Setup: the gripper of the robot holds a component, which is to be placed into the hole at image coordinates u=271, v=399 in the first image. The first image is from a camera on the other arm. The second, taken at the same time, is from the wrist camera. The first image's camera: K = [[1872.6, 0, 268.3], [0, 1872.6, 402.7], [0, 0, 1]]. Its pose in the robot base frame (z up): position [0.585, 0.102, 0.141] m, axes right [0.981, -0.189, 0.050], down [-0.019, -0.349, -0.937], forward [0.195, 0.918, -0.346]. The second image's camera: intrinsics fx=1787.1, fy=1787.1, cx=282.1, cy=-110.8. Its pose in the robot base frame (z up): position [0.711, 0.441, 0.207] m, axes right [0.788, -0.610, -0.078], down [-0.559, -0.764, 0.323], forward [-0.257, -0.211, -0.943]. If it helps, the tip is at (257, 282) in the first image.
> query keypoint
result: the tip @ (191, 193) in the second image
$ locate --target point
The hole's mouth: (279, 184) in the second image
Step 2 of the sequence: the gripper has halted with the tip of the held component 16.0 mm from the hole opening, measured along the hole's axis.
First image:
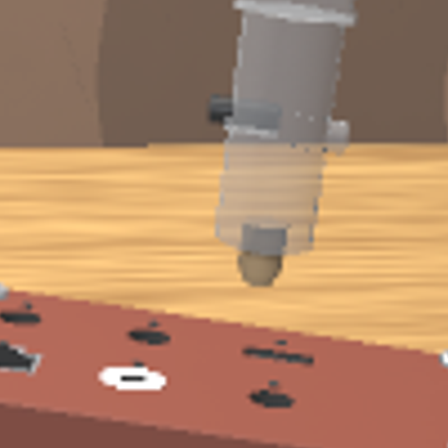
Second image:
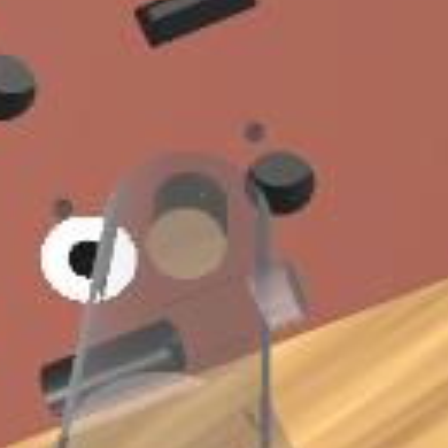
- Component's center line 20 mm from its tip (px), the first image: (274, 162)
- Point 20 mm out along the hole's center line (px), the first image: (288, 280)
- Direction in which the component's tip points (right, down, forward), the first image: [-0.14, 0.93, 0.35]
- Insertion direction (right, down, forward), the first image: [-0.14, 0.93, 0.35]
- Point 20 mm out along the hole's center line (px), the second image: (279, 278)
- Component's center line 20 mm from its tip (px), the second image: (180, 299)
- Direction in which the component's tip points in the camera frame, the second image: [0.00, -0.29, 0.96]
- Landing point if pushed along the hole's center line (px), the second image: (199, 124)
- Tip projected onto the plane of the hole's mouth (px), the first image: (244, 374)

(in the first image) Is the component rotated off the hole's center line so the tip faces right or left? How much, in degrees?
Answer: 0°

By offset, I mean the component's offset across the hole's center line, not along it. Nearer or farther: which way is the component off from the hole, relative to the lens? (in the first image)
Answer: Farther

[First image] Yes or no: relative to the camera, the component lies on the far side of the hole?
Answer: Yes

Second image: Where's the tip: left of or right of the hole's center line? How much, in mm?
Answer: 9 mm left

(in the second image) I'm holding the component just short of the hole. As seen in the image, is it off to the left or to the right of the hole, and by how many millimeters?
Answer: To the left, 9 mm
